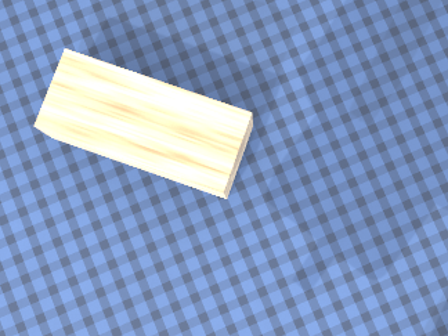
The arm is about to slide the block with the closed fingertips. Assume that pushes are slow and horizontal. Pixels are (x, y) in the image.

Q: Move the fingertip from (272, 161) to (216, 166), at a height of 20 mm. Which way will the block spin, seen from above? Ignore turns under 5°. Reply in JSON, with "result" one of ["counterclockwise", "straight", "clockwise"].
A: {"result": "clockwise"}
